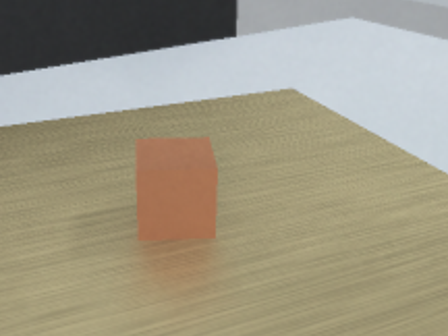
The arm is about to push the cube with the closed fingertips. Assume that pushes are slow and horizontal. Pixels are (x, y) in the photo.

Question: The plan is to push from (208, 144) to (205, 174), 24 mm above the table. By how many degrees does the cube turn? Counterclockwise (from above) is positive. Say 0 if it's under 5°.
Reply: -30
